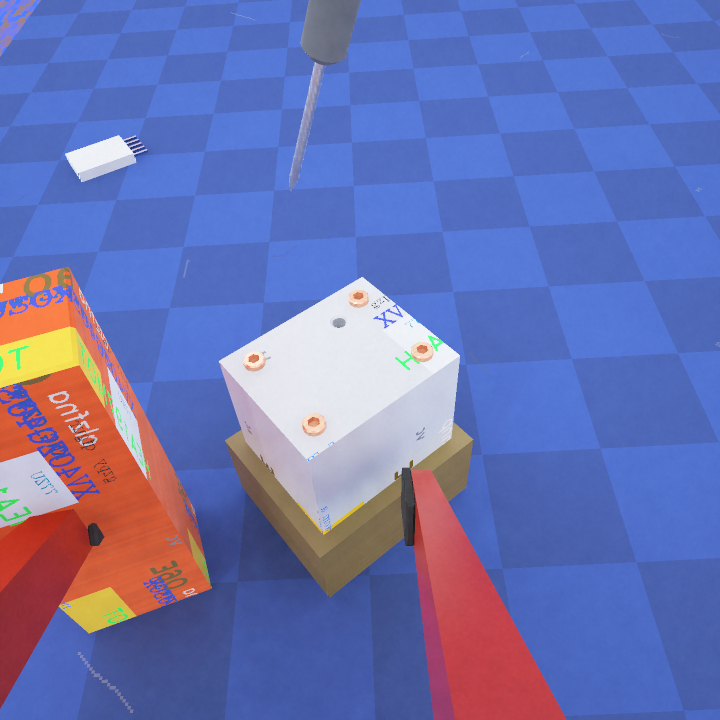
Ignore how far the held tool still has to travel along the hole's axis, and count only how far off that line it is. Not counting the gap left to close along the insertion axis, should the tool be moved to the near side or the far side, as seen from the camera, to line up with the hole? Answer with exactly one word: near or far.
near

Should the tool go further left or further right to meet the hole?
right

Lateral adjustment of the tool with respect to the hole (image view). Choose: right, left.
Right

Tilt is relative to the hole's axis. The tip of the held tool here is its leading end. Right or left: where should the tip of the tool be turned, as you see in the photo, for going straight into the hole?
right

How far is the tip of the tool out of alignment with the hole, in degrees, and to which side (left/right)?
17 degrees, left

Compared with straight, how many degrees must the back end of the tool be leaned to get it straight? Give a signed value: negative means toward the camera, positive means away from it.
+8°
